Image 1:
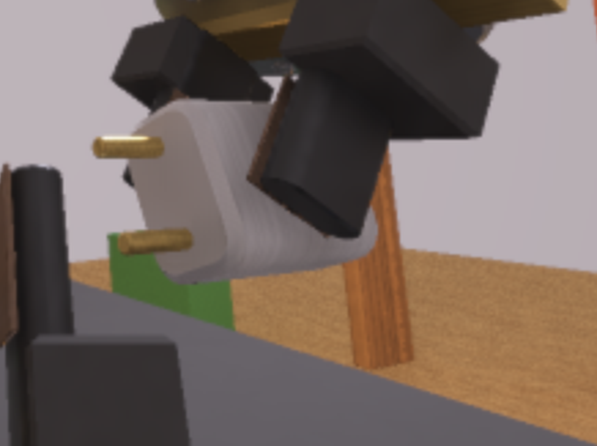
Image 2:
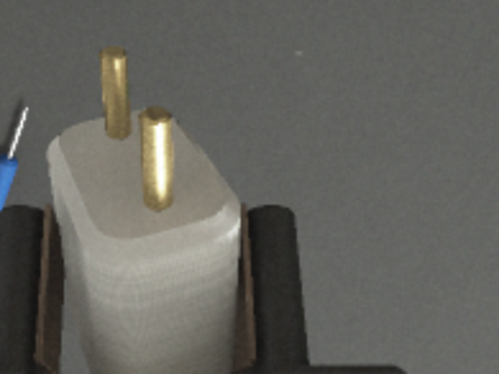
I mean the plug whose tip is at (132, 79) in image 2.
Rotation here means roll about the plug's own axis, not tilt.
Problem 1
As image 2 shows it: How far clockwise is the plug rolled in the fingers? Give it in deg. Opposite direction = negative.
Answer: -20
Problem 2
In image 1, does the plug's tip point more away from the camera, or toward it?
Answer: toward
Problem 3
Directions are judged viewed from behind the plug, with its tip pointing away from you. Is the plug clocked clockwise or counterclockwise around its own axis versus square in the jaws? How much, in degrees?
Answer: clockwise, 20 degrees
